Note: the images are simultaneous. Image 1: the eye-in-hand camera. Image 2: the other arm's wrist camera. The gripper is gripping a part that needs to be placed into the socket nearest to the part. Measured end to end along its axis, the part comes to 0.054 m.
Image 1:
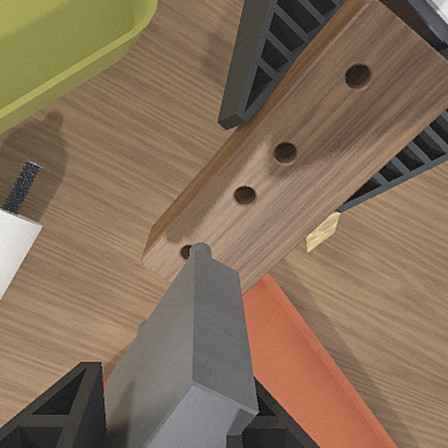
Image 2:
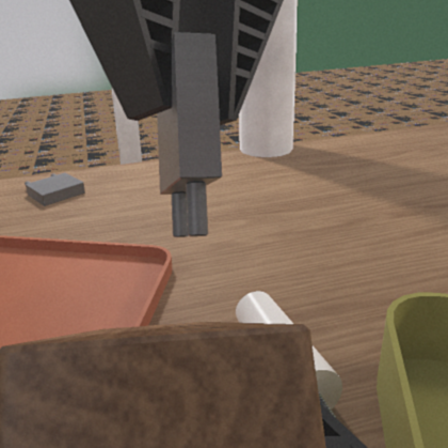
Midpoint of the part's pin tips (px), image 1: (173, 290)
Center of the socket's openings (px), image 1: (216, 226)
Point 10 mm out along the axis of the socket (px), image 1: (214, 246)
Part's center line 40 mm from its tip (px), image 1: (162, 413)
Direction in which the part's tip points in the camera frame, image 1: [0.00, -0.33, 0.94]
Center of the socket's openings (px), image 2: (177, 324)
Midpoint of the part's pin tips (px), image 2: (188, 236)
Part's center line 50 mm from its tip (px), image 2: (182, 76)
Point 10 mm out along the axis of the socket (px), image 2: (175, 286)
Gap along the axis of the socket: 24.9 mm
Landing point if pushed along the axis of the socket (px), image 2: (194, 323)
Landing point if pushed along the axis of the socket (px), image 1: (185, 235)

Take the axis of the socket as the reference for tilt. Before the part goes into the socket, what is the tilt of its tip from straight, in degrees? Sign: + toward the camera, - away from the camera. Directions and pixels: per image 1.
-9.1°

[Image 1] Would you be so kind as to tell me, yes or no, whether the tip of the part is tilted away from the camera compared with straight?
Yes

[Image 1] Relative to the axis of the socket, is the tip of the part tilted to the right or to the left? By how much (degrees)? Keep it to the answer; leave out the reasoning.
Left, 4.4°

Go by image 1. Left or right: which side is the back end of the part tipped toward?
Right

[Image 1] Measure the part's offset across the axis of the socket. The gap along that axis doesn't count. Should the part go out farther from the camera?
No

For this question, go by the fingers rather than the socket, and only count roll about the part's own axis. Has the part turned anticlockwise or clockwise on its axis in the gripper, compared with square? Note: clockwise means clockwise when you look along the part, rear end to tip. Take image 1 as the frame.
Clockwise

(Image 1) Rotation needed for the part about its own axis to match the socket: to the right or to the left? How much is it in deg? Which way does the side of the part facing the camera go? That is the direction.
Right, 5.8°

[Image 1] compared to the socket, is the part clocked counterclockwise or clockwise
counterclockwise

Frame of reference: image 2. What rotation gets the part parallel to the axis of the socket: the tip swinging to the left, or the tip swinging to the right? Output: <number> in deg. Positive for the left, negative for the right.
-1.1
